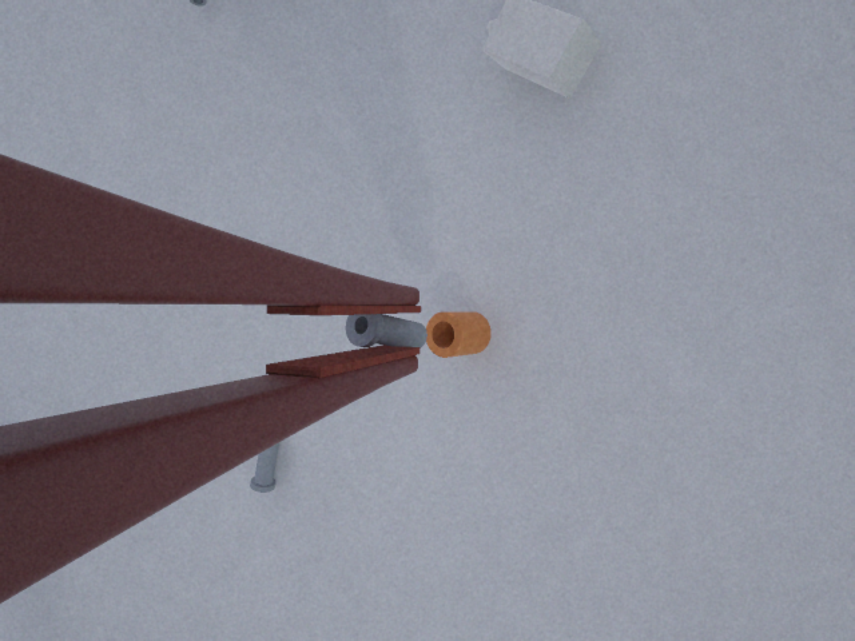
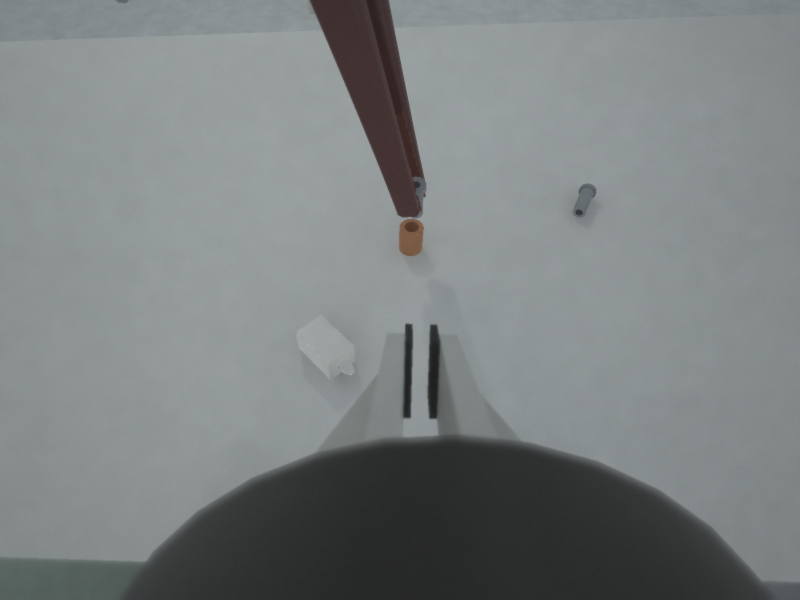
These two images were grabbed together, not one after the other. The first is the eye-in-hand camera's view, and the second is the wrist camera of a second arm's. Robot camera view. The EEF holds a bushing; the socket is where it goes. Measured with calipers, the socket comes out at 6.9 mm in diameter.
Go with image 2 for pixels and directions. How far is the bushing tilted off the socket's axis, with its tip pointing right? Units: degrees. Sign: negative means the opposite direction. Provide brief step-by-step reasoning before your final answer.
Tip at [415, 212]
10 mm back along its center line: [415, 198]
If it were straight, that would be at [416, 196]
The difference has a component of 0.6 px left
At about 2.24 px/mm, that's 0.6 / 2.24 = 0.3 mm
Its back end leans asin(0.3 / 10) = 2° that way, so its tip points right
So: 2

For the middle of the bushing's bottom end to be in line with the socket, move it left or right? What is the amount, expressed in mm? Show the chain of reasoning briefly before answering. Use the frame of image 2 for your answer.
Tip at [415, 212], socket at [411, 226]
Gap along the axis ≈ 9.4 mm
Pushed straight in, it lands at [414, 227]
Its miss has a component of 3.1 px right
Scale that way ≈ 2.09 px/mm
Offset = 3.1 / 2.09 = 1.5 mm
So: Left, 1.5 mm

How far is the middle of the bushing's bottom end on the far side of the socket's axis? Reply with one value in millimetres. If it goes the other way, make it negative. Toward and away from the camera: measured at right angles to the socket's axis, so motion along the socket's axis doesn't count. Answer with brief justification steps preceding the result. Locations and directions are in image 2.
Image 2: tip at [415, 212], socket at [411, 226]
Image 1: tip at [415, 336], socket at [443, 334]
Let g be the gap along the axis, d the offset away from image 2's camera, and s the offset to the right in image 2
s ≈ 1.5 mm
In image 2 it looks 6.5 mm out along the axis: 0.71 g + 0.71 d = 6.5
In image 1 it looks -0.1 mm across the axis (down is positive): 1.0 d + 0.07 s = -0.1
Solving: g = 9.4 mm, d = -0.2 mm
So: -0.2

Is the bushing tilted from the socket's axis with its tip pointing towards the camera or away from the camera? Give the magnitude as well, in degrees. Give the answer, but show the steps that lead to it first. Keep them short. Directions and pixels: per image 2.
Tip at [415, 212]
10 mm back along its center line: [415, 198]
If it were straight, that would be at [416, 196]
The difference has a component of 2.3 px towards the camera
At about 1.52 px/mm, that's 2.3 / 1.52 = 1.5 mm
Its back end leans asin(1.5 / 10) = 9° that way, so its tip points away from the camera
So: Away, 9°
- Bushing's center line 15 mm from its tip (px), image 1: [375, 328]
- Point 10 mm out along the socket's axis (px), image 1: [419, 336]
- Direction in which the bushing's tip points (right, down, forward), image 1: [0.57, 0.14, 0.81]
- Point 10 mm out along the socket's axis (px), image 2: [412, 211]
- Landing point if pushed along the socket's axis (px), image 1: [438, 334]
